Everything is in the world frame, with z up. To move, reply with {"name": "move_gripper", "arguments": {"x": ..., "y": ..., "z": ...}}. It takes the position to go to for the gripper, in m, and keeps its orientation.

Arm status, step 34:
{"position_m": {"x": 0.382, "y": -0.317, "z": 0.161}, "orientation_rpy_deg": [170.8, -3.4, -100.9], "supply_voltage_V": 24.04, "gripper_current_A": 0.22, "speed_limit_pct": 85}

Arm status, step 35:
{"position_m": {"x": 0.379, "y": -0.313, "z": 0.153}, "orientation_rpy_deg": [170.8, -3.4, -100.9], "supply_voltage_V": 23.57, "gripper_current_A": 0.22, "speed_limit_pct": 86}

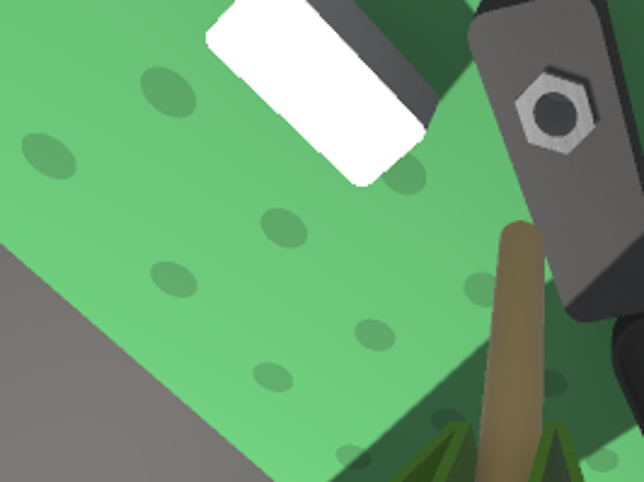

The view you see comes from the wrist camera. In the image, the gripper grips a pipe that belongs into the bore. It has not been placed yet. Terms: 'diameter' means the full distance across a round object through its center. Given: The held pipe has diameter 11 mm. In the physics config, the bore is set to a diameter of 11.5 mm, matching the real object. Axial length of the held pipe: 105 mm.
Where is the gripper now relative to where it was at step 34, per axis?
{"x": -0.003, "y": 0.004, "z": -0.008}
